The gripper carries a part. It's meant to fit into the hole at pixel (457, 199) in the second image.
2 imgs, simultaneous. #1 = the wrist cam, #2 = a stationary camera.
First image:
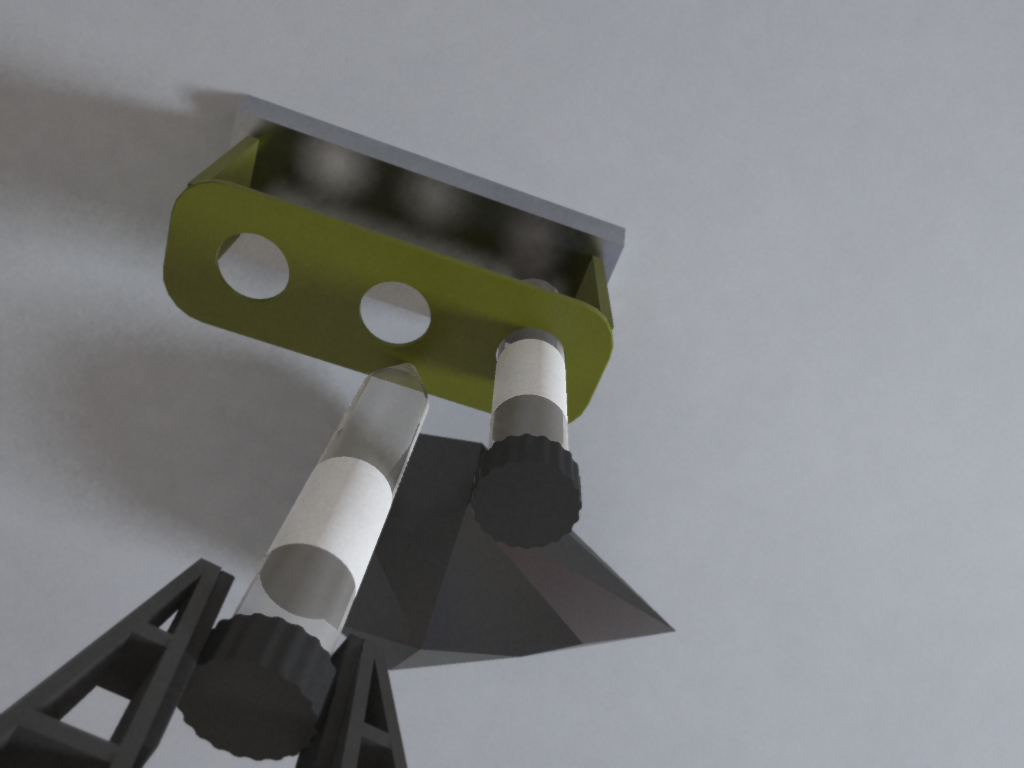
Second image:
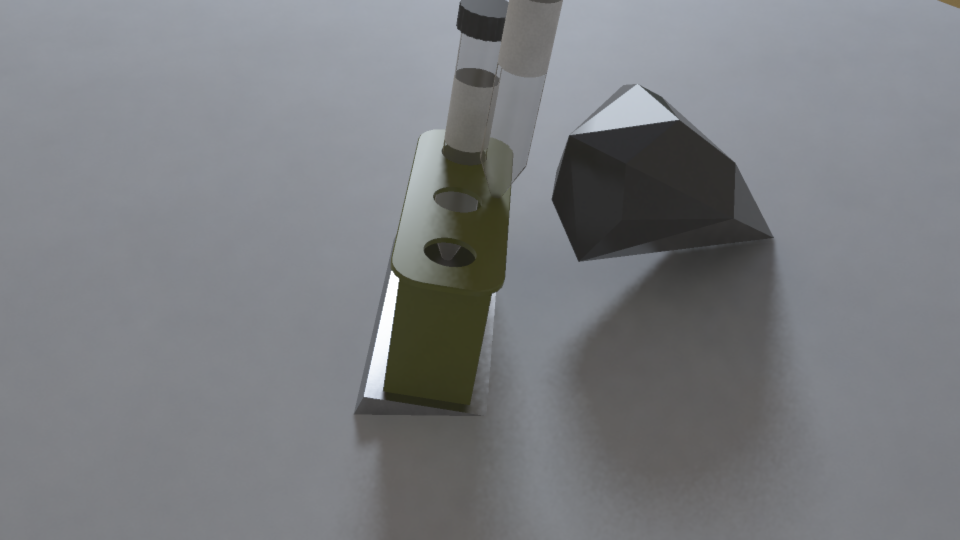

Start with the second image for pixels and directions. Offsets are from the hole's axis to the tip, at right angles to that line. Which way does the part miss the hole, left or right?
right
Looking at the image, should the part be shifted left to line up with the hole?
Yes
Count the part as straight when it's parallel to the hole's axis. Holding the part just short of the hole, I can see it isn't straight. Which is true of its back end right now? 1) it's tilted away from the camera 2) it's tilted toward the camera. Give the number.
2
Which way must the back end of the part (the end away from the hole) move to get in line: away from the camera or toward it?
Away from the camera
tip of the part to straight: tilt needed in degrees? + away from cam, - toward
-5°
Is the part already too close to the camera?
No
